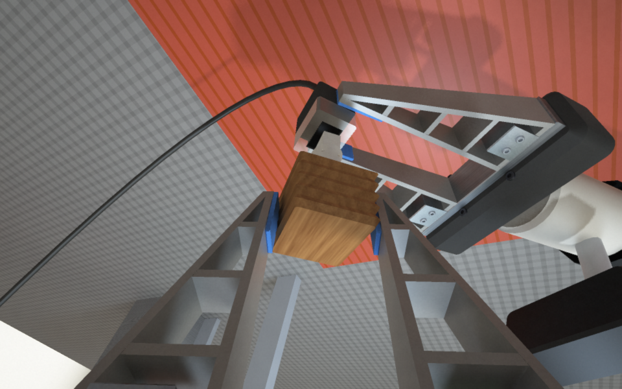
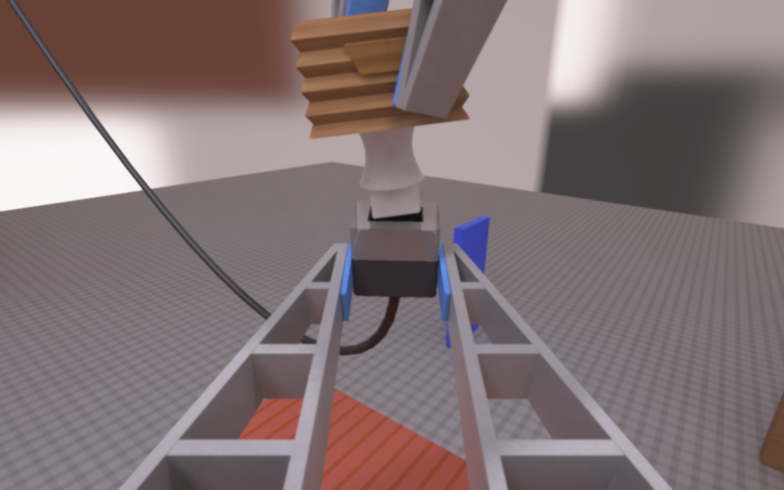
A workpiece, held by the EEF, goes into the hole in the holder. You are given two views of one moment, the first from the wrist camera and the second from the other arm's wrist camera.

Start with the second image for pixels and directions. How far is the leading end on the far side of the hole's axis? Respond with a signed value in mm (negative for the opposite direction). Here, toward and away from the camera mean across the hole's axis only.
-2

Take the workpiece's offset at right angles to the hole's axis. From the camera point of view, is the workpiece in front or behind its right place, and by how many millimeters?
In front, 2 mm
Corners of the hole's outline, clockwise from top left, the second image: (371, 206), (421, 207), (421, 221), (369, 220)
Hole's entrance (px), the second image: (395, 213)

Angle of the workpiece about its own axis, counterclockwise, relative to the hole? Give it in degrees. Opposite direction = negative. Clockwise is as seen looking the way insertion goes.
8

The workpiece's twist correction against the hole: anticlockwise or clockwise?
The twist correction is clockwise.
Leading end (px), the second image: (395, 210)
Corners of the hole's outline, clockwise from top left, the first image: (322, 122), (341, 131), (324, 153), (307, 146)

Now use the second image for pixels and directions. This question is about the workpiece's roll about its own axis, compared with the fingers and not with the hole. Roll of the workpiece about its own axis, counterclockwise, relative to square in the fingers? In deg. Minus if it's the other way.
-20
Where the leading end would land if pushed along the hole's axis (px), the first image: (326, 140)
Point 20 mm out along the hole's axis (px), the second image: (396, 148)
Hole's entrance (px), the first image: (323, 138)

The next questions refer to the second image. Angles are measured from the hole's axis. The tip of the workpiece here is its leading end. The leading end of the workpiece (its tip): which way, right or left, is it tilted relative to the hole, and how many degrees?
Right, 6°

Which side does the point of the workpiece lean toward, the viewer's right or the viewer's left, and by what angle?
The viewer's right, 6°
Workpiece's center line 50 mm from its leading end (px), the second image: (374, 17)
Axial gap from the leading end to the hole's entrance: 2 mm
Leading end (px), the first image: (326, 143)
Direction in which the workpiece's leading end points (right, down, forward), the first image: [0.08, -0.80, 0.59]
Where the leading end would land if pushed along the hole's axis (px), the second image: (395, 216)
